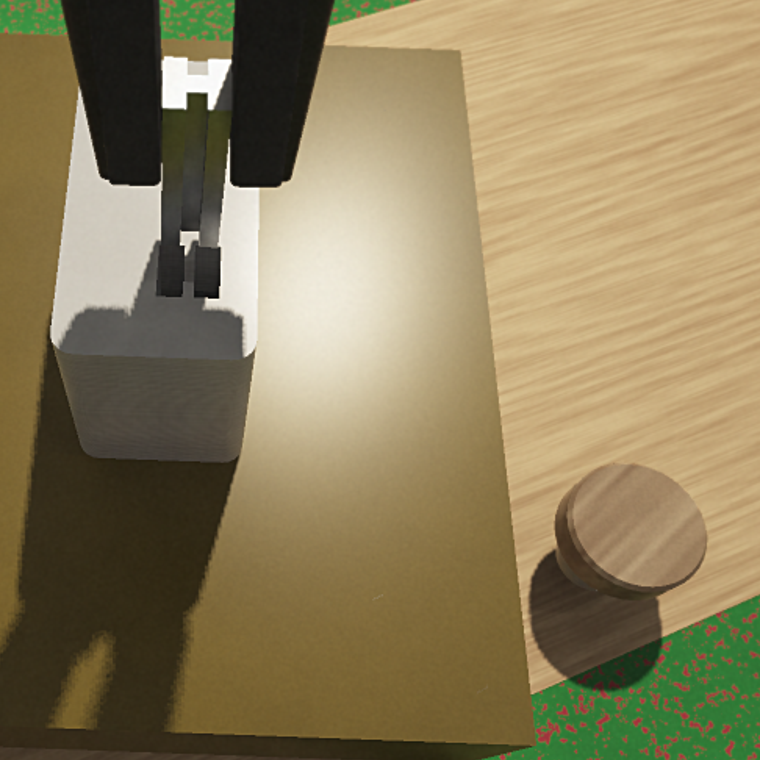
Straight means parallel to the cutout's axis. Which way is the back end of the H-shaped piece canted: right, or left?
It's canted right.

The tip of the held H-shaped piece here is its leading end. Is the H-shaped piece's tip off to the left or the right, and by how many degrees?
The left, 2°

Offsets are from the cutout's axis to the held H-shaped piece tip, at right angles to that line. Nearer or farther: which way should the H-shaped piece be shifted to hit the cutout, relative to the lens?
Nearer
